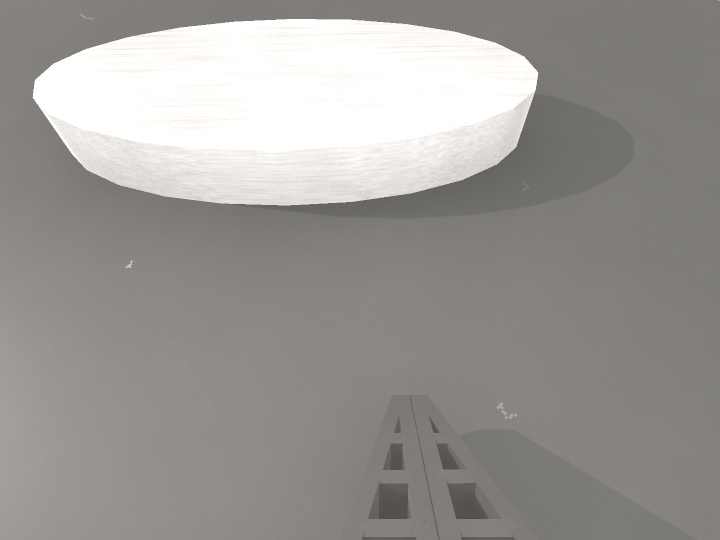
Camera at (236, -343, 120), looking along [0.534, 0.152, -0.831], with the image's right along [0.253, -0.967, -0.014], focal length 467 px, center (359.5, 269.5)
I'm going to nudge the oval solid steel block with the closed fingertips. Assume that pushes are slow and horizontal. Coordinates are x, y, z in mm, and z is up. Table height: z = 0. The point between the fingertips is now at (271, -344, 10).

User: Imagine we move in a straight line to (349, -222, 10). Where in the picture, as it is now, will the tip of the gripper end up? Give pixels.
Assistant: (120, 120)

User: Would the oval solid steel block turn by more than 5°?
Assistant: Yes

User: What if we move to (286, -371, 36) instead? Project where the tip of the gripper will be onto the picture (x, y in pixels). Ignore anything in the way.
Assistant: (566, 334)
